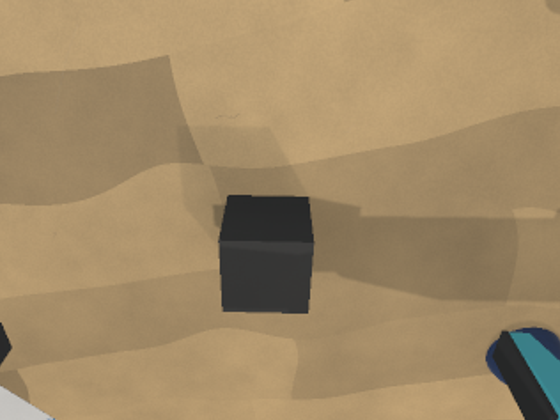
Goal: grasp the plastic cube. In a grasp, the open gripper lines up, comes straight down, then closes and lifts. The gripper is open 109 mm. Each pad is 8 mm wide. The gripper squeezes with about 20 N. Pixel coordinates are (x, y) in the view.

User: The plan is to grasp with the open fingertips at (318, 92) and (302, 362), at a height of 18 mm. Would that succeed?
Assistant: Yes
